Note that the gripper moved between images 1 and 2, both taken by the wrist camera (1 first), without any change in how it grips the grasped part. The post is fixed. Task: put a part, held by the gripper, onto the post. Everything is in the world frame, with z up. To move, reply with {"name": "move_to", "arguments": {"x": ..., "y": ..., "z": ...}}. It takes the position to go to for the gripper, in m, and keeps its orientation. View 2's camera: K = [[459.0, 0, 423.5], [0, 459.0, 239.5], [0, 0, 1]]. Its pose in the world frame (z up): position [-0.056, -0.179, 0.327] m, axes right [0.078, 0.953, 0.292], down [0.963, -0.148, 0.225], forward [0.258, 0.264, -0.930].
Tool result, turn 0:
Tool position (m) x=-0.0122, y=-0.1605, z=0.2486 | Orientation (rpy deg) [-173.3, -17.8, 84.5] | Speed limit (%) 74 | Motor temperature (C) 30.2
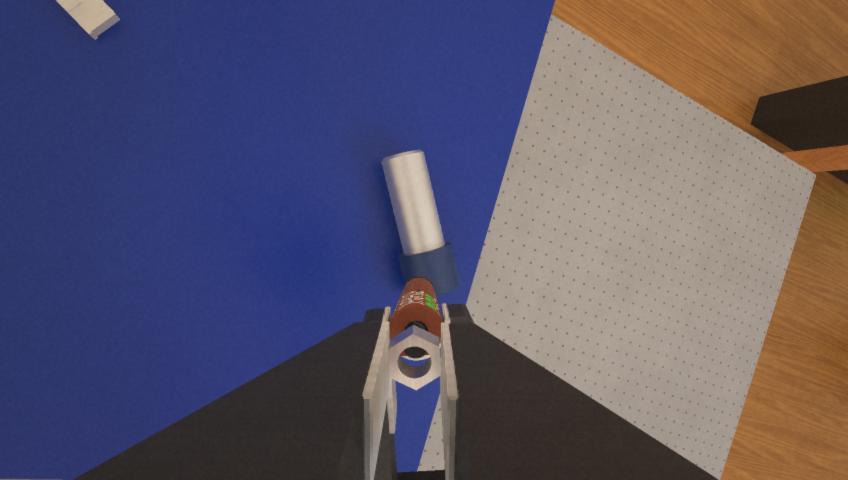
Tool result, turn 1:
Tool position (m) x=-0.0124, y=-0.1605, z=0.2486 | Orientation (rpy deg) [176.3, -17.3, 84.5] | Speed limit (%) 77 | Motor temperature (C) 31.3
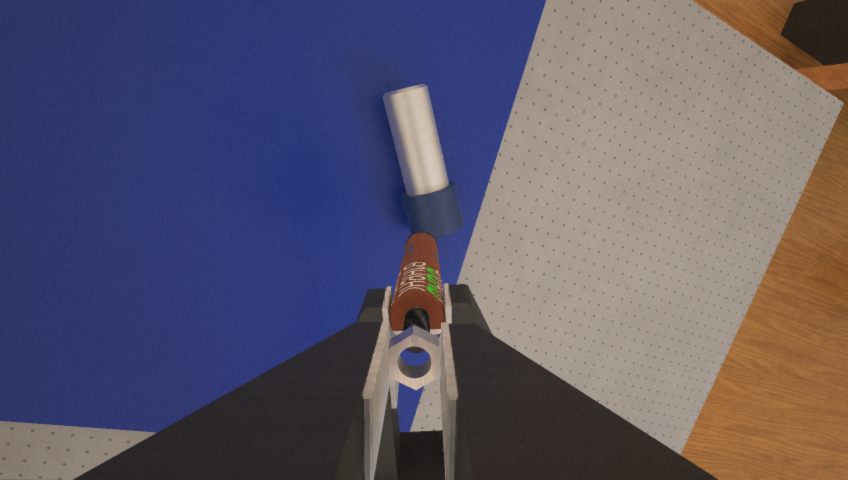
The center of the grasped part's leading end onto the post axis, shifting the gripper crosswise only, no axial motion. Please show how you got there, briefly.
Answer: Now at x=-0.0124, y=-0.1605, z=0.2486
Move by x=-0.0001, y=0.0000, z=0.0000
x: -0.0124 - 0.0001 = -0.0125
y: -0.1605 + 0.0000 = -0.1605
z: 0.2486 + 0.0000 = 0.2486
Final answer: {"name": "move_to", "arguments": {"x": -0.0125, "y": -0.1605, "z": 0.2486}}

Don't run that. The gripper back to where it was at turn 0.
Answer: {"name": "move_to", "arguments": {"x": -0.0122, "y": -0.1605, "z": 0.2486}}
